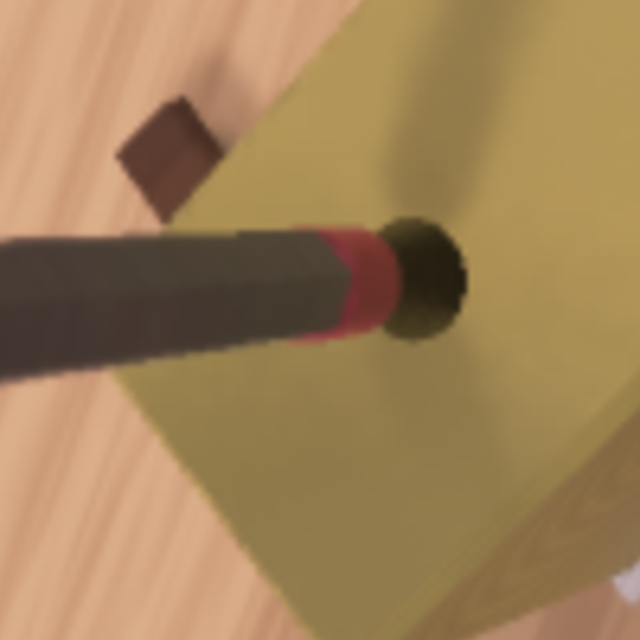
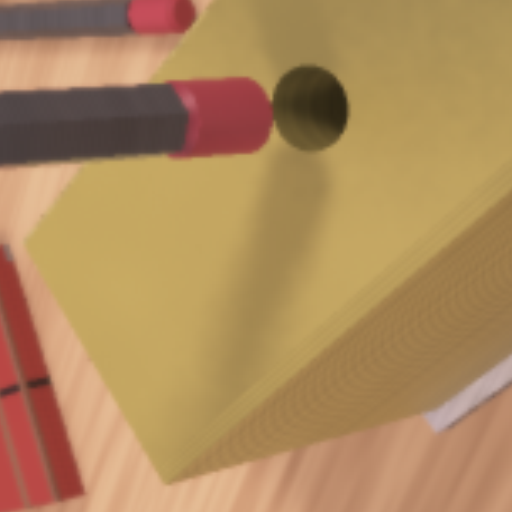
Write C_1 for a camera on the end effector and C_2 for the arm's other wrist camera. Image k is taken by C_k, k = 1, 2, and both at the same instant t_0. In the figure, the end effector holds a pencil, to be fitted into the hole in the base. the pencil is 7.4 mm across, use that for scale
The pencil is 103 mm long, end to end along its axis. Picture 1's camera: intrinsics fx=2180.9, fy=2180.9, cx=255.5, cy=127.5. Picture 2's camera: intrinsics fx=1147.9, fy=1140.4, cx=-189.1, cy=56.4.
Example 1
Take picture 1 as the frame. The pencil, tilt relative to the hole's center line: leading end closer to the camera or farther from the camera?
Farther
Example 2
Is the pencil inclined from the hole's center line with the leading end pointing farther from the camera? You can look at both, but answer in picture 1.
Yes
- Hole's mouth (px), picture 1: (411,279)
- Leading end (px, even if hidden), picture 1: (353,280)
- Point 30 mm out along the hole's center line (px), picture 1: (172,305)
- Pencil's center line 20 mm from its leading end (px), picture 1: (240,291)
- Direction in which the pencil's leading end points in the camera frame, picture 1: [0.37, 0.03, 0.93]
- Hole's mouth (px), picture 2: (308,108)
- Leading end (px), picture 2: (253,114)
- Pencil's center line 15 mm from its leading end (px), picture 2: (121,123)
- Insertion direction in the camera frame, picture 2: [0.86, -0.01, 0.51]
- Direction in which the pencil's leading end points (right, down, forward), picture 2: [0.94, -0.03, 0.35]
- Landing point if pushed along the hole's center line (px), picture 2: (308,111)
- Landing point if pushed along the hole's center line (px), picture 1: (411,274)
